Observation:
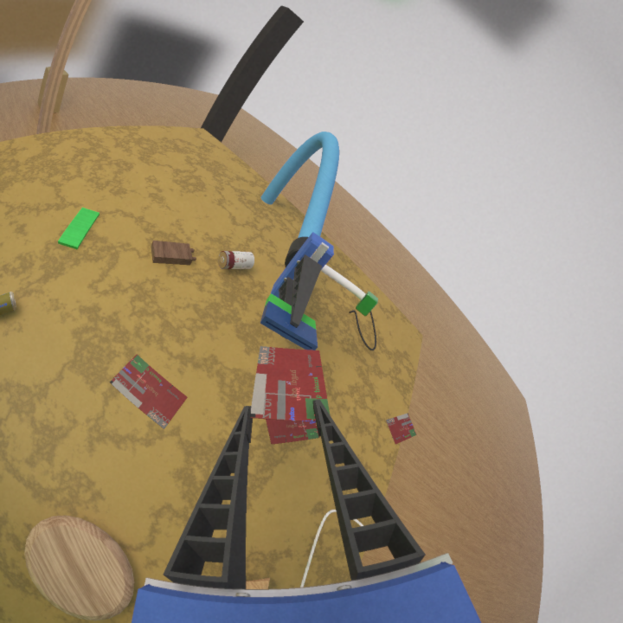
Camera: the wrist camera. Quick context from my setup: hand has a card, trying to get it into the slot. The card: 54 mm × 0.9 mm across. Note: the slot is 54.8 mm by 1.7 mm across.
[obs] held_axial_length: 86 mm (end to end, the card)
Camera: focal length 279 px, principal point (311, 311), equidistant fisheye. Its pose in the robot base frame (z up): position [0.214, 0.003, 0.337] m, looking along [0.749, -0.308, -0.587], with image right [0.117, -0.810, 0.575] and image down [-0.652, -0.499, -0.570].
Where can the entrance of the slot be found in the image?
(289, 335)
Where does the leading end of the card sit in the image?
(289, 348)
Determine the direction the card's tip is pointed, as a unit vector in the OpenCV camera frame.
[-0.07, -0.44, 0.89]
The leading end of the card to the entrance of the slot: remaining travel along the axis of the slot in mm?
27.3 mm
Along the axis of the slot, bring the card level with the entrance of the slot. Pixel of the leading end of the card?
(290, 333)
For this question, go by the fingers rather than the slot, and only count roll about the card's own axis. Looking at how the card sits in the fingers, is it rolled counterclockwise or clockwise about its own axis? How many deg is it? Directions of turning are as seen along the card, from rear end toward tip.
10° clockwise
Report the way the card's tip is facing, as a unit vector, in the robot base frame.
[0.95, 0.00, -0.31]
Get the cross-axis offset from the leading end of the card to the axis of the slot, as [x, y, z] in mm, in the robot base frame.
[-0.8, -0.2, -2.4]
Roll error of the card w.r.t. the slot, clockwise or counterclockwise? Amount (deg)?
28° counterclockwise
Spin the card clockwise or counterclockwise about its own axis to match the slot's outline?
clockwise
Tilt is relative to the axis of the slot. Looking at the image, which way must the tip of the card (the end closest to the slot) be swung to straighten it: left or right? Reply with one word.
right
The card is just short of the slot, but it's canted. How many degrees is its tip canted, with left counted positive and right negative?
+2°
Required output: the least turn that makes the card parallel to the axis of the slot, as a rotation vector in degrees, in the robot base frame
[-1, -1, -2]
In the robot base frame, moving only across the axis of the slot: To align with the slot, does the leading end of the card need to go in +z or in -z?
-z
